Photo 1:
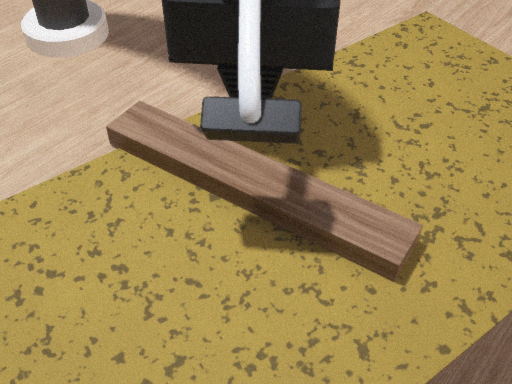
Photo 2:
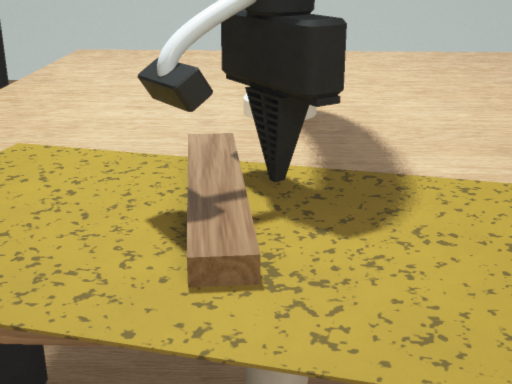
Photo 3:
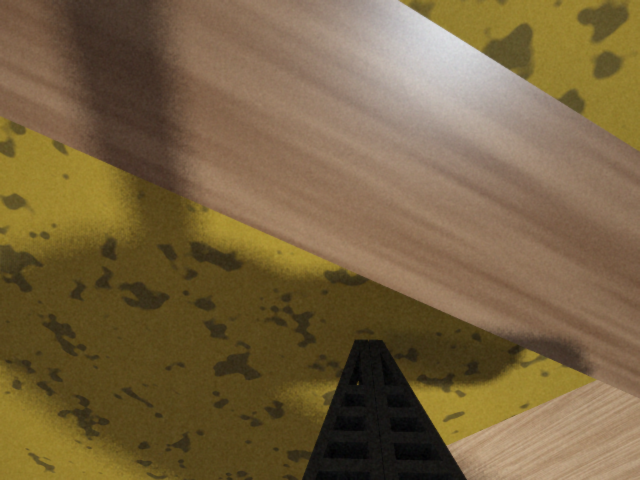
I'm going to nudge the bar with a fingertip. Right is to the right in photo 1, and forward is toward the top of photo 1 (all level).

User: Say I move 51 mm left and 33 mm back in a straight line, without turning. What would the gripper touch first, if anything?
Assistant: The bar
